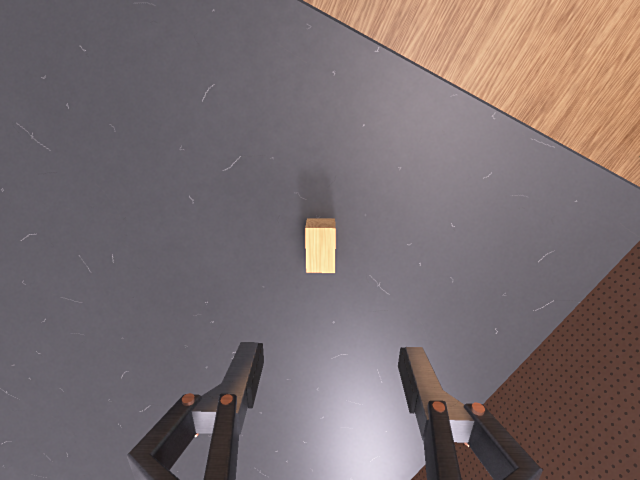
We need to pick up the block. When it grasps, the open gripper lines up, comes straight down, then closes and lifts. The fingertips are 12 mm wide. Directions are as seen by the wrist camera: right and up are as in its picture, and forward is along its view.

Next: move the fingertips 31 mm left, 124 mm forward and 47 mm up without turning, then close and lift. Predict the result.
A finger hits the block on the way in.
